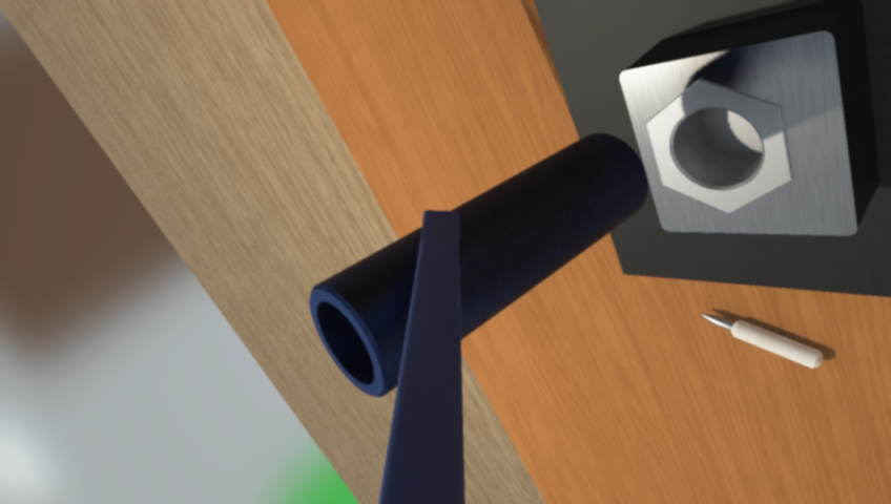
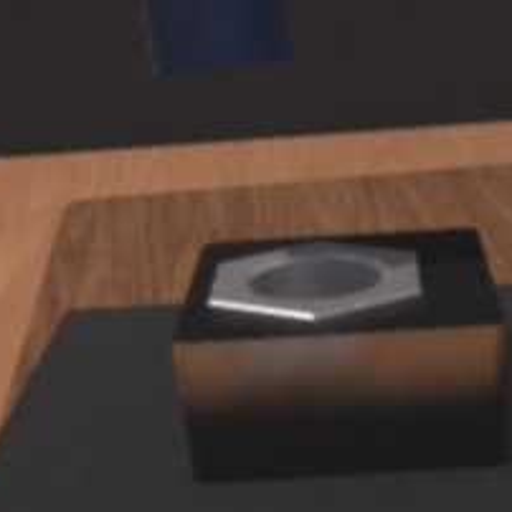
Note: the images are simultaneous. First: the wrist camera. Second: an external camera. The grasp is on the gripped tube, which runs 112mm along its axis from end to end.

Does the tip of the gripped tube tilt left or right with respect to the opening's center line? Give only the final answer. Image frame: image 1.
right
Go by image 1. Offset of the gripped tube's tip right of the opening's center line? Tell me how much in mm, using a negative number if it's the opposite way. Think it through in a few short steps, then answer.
Tip at (606, 177), opening at (714, 150)
Gap along the axis ≈ 45.1 mm
Pushed straight in, it lands at (662, 120)
Its miss has a component of 58.7 px left
Scale that way ≈ 2.64 px/mm
Offset = 58.7 / 2.64 = 22.2 mm
=> -22.2
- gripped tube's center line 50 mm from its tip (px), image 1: (510, 238)
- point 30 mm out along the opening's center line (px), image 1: (681, 190)
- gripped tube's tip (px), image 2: (224, 67)
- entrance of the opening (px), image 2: (315, 275)
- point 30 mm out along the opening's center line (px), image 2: (304, 145)
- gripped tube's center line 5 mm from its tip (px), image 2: (220, 43)
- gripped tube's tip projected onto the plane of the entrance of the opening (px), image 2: (248, 261)
